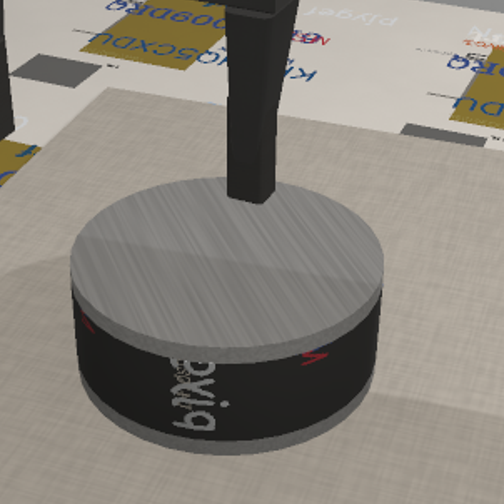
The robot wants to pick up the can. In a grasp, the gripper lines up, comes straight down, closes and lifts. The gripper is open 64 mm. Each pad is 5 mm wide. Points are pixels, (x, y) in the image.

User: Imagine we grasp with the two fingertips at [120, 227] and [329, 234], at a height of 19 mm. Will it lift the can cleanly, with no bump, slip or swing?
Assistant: No.
